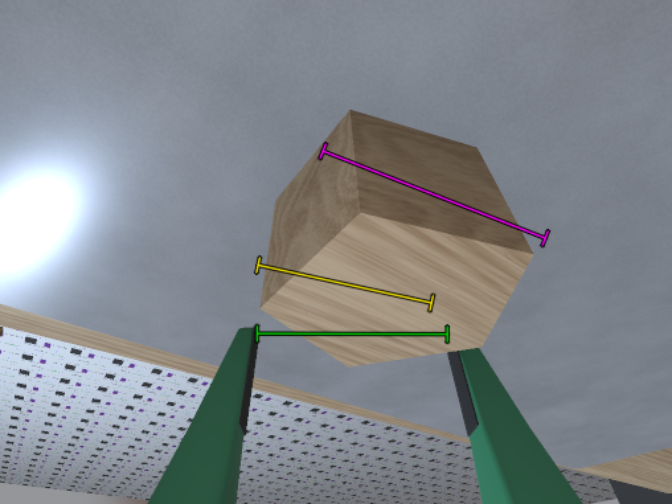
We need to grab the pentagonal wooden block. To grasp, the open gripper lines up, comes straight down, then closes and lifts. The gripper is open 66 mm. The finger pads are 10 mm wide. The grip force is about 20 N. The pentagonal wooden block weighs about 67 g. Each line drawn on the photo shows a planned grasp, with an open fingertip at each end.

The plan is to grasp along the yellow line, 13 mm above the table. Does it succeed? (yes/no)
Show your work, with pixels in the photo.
Open fingertips: (258, 265) and (431, 302)
Way in: clear.
The fingers overlap it by 29 mm from their tips.
They meet a corner or a slope.
That's too steep for friction to hold.
Answer: no
